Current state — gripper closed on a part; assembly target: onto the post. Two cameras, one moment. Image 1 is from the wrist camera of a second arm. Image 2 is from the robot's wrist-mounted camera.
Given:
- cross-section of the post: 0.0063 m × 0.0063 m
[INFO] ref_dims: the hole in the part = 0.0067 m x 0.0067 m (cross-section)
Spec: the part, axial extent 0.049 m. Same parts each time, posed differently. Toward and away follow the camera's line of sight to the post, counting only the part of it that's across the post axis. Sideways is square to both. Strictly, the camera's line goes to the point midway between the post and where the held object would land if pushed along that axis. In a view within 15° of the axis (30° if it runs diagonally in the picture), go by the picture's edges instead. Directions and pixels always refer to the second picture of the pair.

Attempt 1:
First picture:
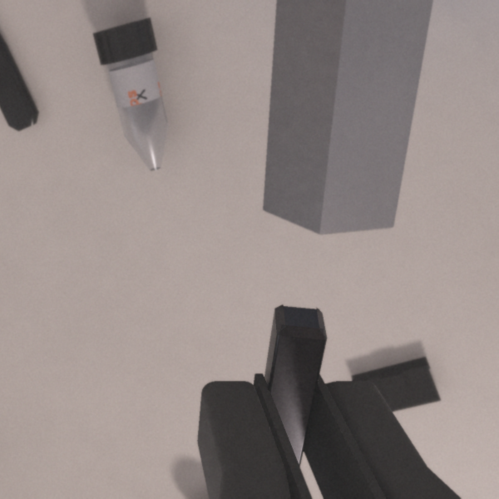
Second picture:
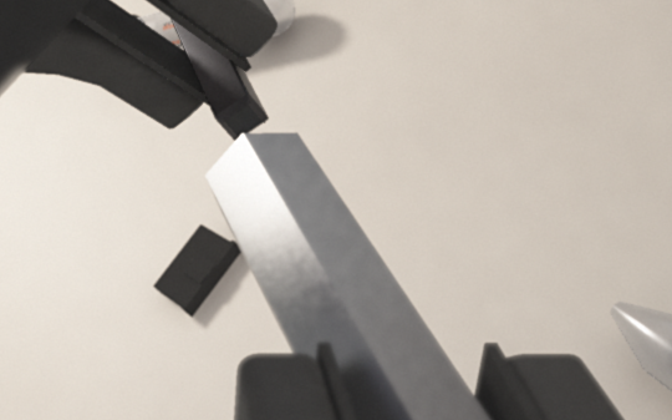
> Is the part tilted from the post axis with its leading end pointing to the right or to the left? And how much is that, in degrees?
3° left

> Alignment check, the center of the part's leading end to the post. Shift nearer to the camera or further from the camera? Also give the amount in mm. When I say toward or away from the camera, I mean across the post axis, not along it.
7.8 mm further
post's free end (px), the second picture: (243, 121)
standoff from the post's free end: 20.4 mm

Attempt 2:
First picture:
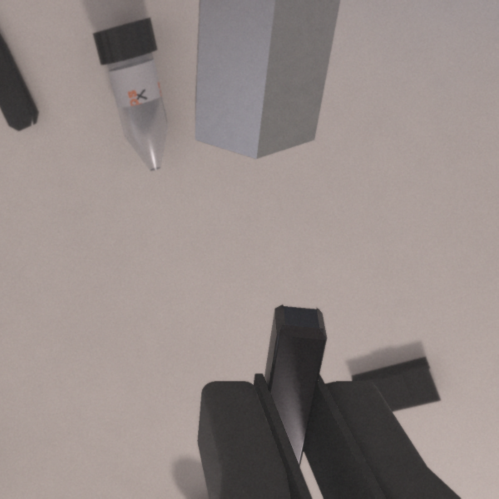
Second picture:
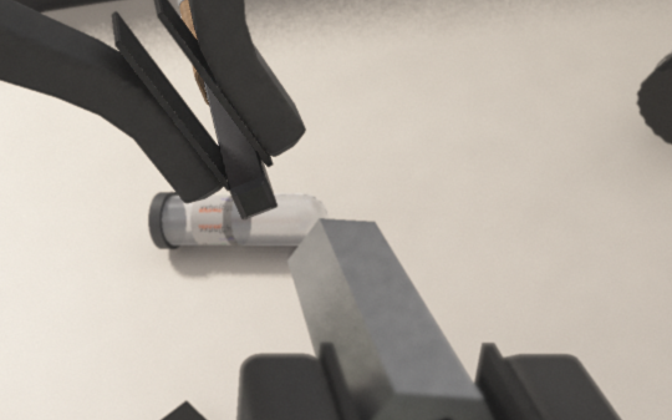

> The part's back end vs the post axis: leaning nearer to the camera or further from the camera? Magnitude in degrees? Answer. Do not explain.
11° nearer

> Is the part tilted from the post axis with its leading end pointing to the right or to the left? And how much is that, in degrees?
0°

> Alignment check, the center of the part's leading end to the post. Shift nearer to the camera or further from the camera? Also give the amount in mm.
1.2 mm further
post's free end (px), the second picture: (254, 201)
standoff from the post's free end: 26.5 mm
